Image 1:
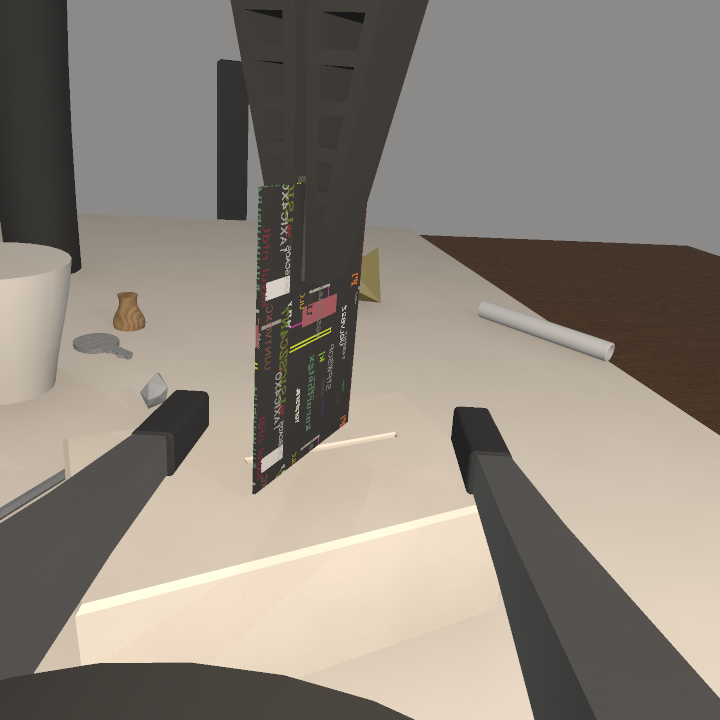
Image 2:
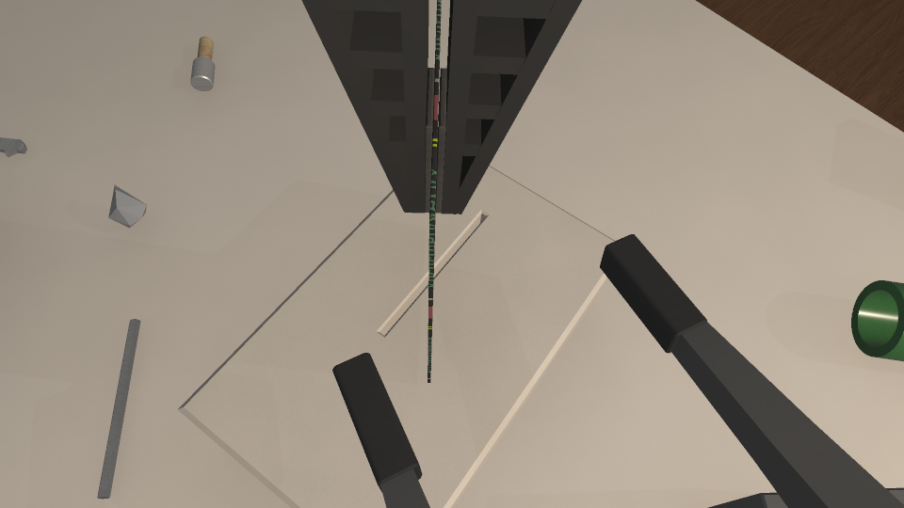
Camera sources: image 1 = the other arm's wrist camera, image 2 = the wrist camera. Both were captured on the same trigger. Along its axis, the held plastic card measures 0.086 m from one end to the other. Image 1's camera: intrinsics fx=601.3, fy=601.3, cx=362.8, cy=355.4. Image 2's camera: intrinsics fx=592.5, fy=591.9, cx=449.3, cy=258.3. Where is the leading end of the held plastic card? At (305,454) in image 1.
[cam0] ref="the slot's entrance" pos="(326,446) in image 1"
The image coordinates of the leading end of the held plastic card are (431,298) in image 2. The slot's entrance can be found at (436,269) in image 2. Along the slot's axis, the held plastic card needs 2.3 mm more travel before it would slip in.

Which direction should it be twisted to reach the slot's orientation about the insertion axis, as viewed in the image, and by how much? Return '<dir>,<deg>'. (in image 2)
clockwise,35

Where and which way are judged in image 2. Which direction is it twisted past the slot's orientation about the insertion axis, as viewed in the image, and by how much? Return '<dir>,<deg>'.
counterclockwise,35

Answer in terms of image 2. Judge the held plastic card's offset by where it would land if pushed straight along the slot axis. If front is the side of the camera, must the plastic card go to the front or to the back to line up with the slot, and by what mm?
To the back, 11.4 mm.

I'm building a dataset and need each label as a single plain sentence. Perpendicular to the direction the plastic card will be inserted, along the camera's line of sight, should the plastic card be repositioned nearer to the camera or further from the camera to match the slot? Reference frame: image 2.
It should be repositioned further from the camera.

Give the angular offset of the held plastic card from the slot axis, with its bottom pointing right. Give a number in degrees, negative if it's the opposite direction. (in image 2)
1

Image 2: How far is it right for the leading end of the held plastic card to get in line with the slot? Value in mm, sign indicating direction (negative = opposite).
0.9
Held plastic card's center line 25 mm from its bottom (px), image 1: (309,384)
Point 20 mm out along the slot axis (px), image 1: (330,394)
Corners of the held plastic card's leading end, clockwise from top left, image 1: (255,491), (343,423), (345,423), (257,492)
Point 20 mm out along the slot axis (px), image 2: (438,237)
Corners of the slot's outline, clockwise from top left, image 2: (481,212), (485,215), (385,333), (380,330)
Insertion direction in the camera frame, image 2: [-0.05, 0.49, 0.87]
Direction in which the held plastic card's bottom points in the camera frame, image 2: [-0.04, 0.49, 0.87]
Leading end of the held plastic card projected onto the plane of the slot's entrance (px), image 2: (431,301)
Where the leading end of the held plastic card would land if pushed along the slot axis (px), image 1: (305,460)
